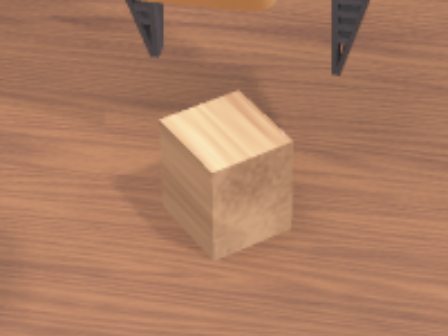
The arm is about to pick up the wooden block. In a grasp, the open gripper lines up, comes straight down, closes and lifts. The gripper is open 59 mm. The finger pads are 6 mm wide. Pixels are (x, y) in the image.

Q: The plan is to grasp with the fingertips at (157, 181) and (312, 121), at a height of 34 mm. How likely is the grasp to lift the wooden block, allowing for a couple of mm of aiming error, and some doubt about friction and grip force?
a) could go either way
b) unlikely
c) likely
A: c
